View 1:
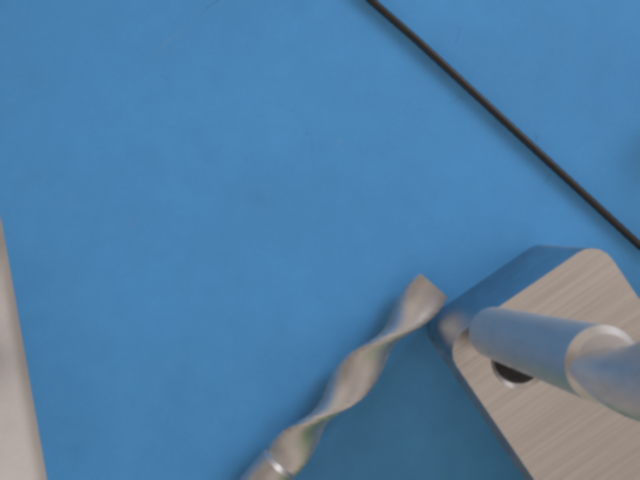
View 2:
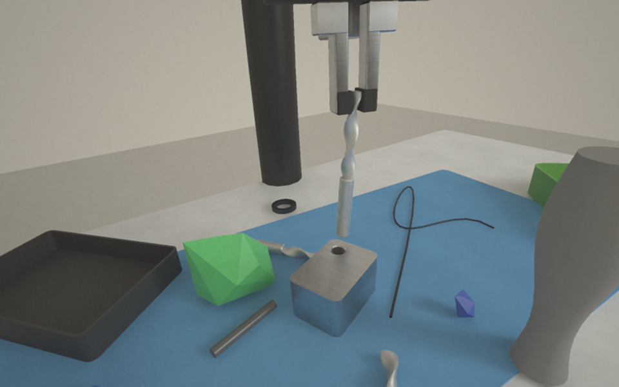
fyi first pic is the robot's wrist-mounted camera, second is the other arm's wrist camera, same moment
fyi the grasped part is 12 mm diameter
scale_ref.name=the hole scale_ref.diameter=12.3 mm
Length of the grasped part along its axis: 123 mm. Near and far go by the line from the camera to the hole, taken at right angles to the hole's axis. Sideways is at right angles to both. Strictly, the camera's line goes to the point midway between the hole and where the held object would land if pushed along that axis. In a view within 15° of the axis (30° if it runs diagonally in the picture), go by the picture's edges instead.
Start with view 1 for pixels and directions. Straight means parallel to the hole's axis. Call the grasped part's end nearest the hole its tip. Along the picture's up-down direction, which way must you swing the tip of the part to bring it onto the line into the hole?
Upward

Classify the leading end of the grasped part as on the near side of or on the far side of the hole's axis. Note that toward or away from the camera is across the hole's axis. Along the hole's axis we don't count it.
near side

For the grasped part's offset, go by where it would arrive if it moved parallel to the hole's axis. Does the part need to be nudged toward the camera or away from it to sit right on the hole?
Away from it

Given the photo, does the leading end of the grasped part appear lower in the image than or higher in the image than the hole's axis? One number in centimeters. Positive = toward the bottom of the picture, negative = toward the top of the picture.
-0.22
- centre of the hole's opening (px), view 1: [520, 359]
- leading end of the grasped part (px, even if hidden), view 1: [492, 332]
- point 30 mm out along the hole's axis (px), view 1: [566, 390]
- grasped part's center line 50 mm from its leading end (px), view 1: [590, 360]
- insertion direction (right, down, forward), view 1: [-0.02, -0.02, 1.00]
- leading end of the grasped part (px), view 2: [342, 234]
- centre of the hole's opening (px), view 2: [338, 249]
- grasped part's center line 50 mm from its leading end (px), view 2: [346, 183]
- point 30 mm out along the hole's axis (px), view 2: [337, 220]
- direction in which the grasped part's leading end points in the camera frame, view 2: [-0.03, 0.90, 0.44]
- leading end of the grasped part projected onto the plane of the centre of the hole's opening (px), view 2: [342, 242]
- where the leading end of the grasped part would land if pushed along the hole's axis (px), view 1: [483, 326]
